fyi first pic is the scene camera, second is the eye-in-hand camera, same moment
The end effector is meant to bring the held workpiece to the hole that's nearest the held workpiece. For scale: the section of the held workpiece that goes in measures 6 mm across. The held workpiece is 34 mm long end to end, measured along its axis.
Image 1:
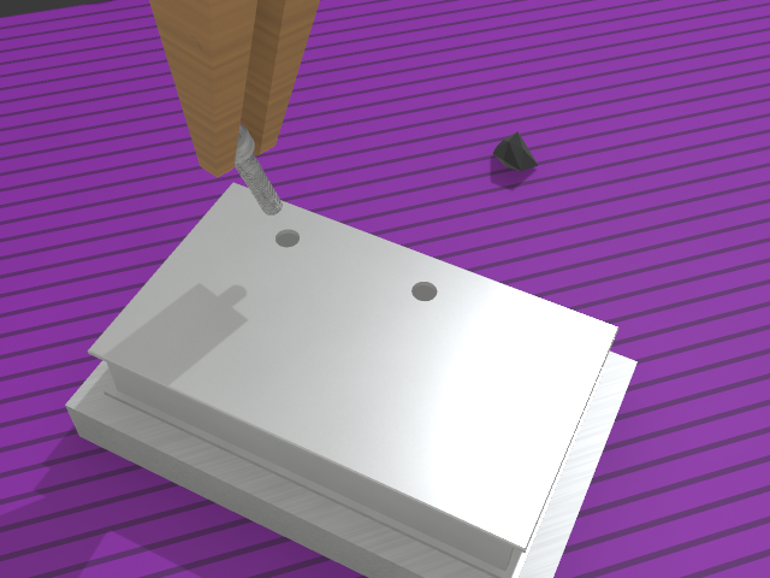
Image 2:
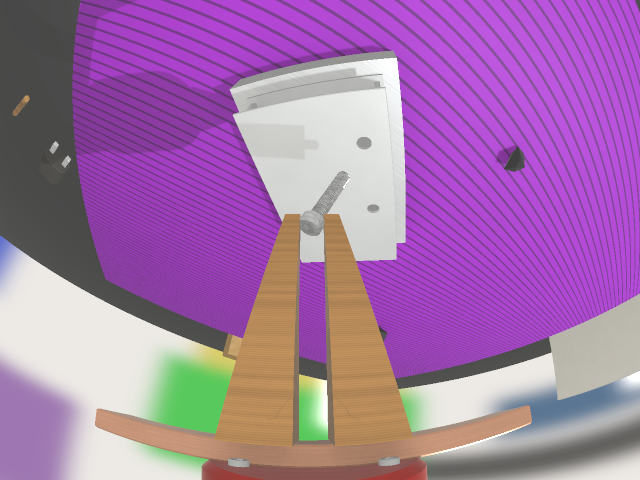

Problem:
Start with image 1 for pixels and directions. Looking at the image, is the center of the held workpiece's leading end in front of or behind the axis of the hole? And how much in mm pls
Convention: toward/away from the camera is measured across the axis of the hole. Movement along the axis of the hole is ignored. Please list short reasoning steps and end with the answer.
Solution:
Image 1: tip at [272, 207], hole at [287, 238]
Image 2: tip at [343, 176], hole at [364, 143]
Let g be the gap along the axis, d the offset away from image 1's camera, and s the offset to the right in image 1
s ≈ -3.3 mm
In image 1 it looks 9.1 mm out along the axis: 0.68 g + 0.73 d + 0.01 s = 9.1
In image 2 it looks 15.0 mm out along the axis: 0.52 g - 0.58 d + 0.63 s = 15.0
Solving: g = 23.0 mm, d = -8.9 mm
Answer: in front, 8.9 mm

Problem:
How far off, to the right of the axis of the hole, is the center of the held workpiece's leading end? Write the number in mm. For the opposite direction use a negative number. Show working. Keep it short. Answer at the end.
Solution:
Tip at [272, 207], hole at [287, 238]
Gap along the axis ≈ 23.0 mm
Pushed straight in, it lands at [278, 260]
Its miss has a component of 11.0 px to the left
Scale that way ≈ 3.3 px/mm
Offset = 11.0 / 3.3 = 3.3 mm
Answer: -3.3

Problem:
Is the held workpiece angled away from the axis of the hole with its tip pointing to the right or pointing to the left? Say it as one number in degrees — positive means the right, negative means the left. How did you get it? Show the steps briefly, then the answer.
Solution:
Tip at [272, 207]
30 mm back along its center line: [236, 148]
If it were straight, that would be at [263, 125]
The difference has a component of 28.9 px to the left
At about 3.95 px/mm, that's 28.9 / 3.95 = 7.3 mm
Its rear end leans asin(7.3 / 30) = 14° that way, so its tip points to the right
Answer: 14

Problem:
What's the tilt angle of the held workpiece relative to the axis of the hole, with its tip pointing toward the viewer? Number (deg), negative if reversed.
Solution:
-12
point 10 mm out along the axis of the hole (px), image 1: [285, 215]
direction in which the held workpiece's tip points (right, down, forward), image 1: [0.20, 0.42, 0.89]
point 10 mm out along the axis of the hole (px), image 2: [364, 154]
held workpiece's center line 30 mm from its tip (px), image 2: [313, 220]
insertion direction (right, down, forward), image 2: [0.12, -0.79, 0.60]
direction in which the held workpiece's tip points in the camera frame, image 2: [0.43, -0.71, 0.55]
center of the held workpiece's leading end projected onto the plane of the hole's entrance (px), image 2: [346, 148]
